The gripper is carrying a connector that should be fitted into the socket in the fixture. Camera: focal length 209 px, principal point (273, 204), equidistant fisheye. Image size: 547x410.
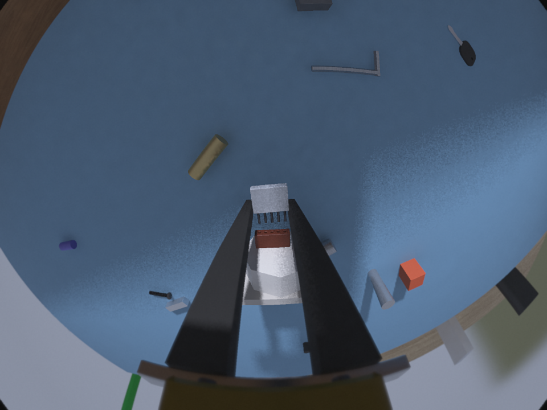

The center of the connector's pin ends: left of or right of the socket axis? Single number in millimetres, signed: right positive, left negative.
0.6
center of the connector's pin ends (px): (272, 222)
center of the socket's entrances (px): (272, 231)
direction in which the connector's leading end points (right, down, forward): [0.09, 0.88, 0.47]
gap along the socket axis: 9.0 mm
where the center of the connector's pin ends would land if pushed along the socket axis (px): (272, 231)
